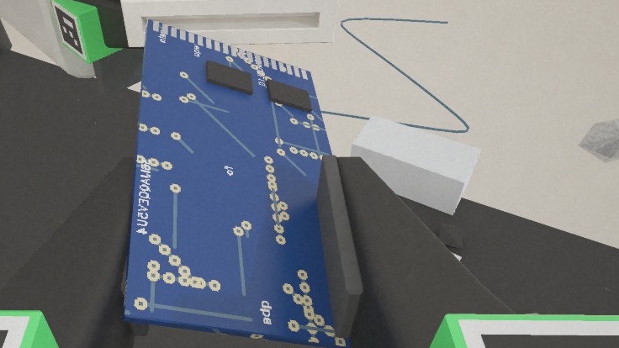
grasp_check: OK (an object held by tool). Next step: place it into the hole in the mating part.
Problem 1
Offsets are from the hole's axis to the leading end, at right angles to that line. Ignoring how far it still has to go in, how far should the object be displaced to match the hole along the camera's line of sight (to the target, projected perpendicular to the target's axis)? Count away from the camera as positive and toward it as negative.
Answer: -1 mm
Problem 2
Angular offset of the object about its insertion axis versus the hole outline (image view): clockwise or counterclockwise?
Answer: clockwise
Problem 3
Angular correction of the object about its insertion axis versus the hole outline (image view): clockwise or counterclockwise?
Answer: counterclockwise
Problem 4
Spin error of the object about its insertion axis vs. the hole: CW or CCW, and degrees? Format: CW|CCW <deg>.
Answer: CW 24
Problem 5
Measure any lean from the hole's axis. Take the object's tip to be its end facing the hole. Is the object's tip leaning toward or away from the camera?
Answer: It's leaning toward the camera.
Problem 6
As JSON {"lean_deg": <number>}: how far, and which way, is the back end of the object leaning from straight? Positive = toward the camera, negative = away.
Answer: {"lean_deg": -3}
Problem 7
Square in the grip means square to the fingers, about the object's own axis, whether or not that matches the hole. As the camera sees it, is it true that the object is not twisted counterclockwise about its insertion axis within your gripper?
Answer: Yes
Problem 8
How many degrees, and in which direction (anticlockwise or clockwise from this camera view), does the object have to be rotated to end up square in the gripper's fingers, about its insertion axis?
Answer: 24°, anticlockwise
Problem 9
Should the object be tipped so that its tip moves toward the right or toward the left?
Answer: Its tip should move toward the right.
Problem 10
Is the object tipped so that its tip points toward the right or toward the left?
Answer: Its tip points toward the left.
